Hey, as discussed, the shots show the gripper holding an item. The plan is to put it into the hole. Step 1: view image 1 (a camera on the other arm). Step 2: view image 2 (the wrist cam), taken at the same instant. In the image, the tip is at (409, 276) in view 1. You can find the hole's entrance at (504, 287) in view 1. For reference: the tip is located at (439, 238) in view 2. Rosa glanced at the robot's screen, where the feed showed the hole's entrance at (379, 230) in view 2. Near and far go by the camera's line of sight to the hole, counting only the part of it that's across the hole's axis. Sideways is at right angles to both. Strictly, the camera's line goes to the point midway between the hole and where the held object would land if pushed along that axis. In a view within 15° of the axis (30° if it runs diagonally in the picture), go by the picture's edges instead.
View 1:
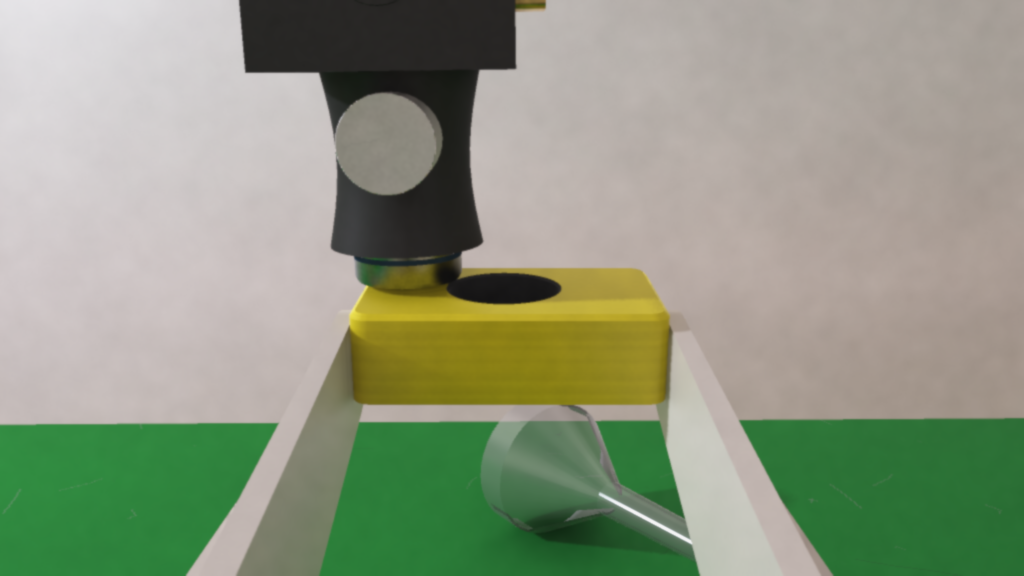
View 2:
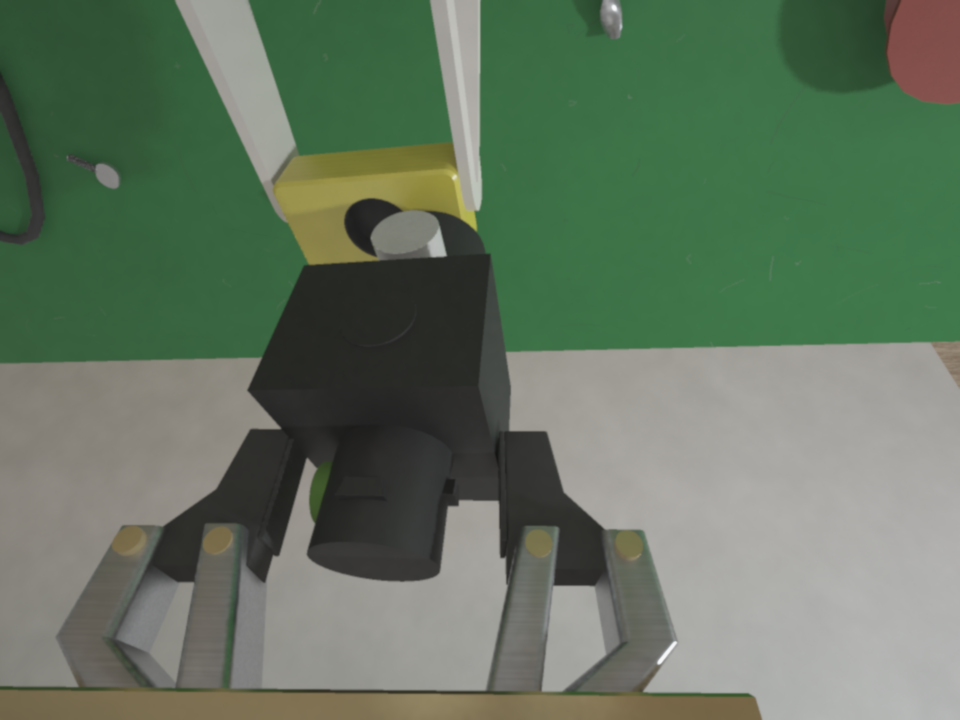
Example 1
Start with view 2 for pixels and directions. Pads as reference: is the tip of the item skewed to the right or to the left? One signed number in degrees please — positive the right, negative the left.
4
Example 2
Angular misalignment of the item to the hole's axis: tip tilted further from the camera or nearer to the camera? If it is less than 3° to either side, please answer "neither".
neither
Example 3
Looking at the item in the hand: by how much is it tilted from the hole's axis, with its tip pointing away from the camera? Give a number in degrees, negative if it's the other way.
-1
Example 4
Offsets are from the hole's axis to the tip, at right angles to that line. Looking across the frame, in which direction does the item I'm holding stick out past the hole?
To the right.
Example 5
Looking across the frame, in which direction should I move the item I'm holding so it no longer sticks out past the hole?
To the left.
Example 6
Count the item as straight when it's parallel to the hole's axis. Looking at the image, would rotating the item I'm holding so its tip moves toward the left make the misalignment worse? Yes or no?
Yes
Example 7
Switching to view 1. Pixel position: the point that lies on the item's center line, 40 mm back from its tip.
(399, 56)
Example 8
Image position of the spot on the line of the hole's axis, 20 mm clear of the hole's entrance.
(503, 179)
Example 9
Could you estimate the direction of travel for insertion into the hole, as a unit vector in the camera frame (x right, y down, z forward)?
[0.00, 0.96, 0.27]
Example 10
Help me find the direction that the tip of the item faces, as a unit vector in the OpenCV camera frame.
[0.02, 0.97, 0.24]
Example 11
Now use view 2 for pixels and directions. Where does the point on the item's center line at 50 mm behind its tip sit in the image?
(412, 373)
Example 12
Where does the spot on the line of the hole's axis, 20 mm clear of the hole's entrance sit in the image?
(362, 273)
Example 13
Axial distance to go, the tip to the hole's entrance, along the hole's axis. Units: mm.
1.1 mm
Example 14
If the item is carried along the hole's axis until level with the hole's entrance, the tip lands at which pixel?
(440, 236)
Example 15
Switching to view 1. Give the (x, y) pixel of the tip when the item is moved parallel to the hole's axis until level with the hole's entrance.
(409, 282)
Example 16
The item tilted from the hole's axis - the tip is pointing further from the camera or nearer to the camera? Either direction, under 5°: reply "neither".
neither
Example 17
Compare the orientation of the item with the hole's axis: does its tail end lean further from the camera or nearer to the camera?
further
